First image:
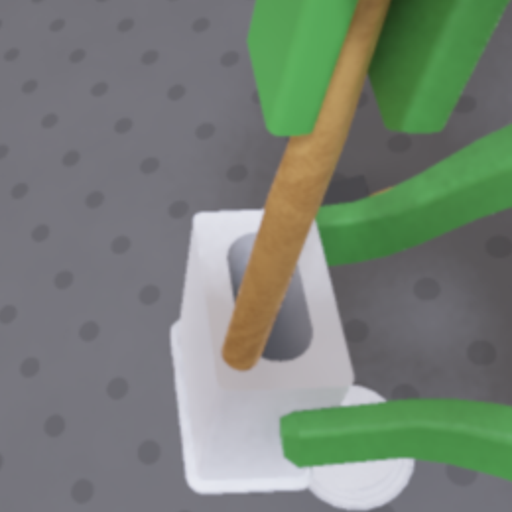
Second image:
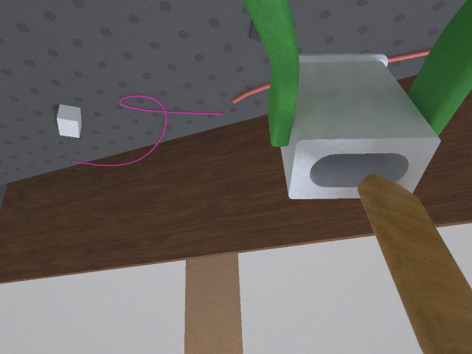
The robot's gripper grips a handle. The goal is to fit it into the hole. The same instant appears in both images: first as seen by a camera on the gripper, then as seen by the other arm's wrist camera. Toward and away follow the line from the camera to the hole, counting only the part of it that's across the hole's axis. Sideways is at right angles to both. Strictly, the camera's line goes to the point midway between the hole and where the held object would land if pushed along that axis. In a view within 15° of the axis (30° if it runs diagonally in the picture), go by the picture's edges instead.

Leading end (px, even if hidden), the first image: (249, 333)
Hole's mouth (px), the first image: (268, 293)
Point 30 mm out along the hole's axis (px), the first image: (306, 163)
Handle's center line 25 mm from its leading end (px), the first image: (285, 232)
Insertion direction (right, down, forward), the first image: [0.05, 0.59, 0.81]
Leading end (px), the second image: (383, 183)
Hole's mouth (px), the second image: (358, 171)
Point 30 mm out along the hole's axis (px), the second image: (409, 297)
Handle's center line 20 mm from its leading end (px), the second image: (418, 255)
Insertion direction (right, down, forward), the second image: [-0.01, -0.70, 0.71]
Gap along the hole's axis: 0.3 mm
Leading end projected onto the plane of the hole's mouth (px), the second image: (382, 182)
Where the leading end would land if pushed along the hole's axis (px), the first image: (249, 334)
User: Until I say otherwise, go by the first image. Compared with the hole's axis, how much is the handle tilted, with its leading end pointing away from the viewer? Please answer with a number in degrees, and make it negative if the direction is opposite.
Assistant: -1
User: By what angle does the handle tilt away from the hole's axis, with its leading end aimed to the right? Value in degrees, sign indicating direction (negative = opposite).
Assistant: -2
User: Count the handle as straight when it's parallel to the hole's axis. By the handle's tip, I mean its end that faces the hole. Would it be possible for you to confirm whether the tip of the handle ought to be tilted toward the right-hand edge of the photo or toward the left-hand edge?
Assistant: It ought to be tilted toward the right-hand edge.
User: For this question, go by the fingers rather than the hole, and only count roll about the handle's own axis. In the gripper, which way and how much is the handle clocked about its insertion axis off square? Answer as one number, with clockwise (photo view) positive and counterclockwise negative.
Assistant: 28°
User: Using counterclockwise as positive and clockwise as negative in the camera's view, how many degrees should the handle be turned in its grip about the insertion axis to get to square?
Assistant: +28°
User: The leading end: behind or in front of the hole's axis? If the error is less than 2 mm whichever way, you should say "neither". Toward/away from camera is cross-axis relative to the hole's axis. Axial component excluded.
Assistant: In front
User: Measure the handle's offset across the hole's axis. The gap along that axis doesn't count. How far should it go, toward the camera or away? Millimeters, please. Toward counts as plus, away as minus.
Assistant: -7.7 mm
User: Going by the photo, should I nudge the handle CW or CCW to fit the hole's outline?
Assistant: Nudge it 28° CCW.
